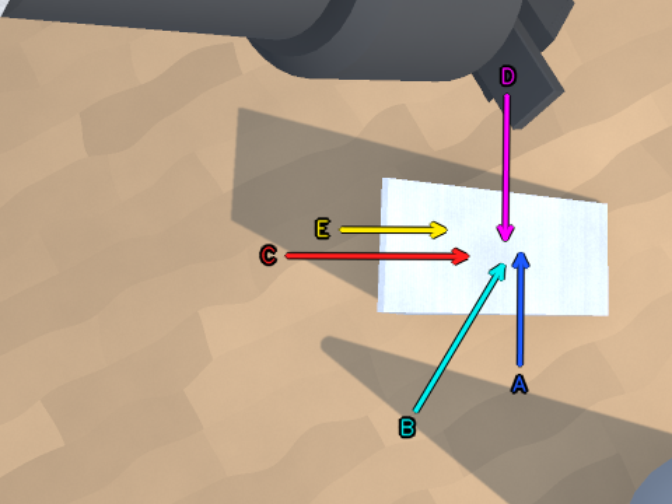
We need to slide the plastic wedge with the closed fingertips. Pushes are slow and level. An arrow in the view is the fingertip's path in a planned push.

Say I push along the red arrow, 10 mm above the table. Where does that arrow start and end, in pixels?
From [287, 255] to [465, 256]

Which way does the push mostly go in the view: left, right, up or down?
right

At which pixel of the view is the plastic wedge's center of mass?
[474, 254]

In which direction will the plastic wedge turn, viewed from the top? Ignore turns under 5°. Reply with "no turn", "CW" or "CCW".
no turn
